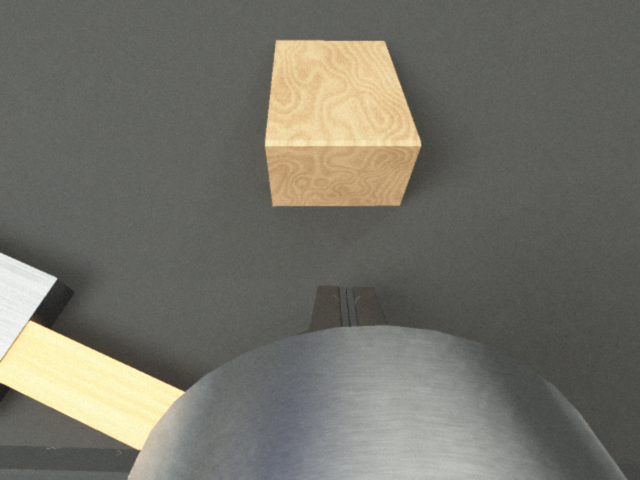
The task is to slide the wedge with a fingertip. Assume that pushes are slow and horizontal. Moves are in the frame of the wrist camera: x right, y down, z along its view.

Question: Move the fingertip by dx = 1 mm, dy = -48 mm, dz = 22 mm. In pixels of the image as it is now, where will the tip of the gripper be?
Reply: (344, 159)

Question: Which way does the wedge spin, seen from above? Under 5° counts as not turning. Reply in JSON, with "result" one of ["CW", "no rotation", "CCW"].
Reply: {"result": "no rotation"}
